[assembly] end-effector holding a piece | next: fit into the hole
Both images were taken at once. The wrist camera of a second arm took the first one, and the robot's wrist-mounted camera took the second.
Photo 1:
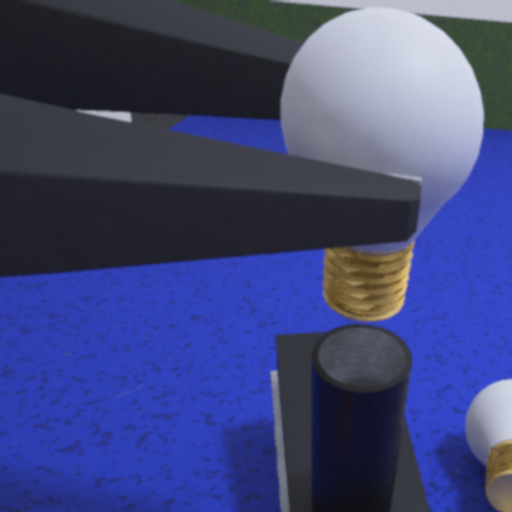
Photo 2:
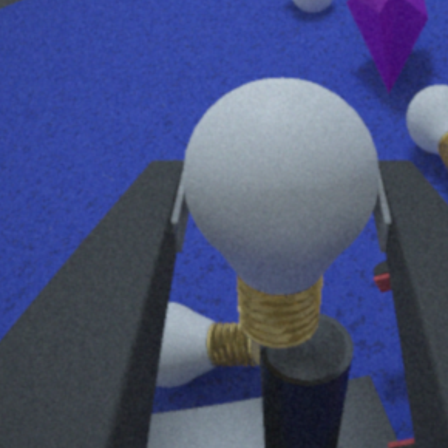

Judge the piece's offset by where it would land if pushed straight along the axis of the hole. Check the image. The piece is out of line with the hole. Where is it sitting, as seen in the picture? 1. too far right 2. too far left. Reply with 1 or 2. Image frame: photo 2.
2
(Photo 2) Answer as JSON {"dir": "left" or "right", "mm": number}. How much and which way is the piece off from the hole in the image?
{"dir": "left", "mm": 6.0}
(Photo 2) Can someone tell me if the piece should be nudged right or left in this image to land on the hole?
It should be nudged right.
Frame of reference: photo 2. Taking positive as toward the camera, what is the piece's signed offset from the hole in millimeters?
+1.1 mm
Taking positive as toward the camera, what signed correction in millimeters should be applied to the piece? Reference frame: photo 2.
-1.1 mm
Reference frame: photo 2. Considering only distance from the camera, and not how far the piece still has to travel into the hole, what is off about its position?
It is too close to the camera
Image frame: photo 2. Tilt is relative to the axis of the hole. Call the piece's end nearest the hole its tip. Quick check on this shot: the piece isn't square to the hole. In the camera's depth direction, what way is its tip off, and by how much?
Toward the camera, 2°
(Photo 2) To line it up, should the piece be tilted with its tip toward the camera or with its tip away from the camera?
Tilt it 2° with its tip away from the camera.
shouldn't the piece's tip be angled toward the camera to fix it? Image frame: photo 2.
no
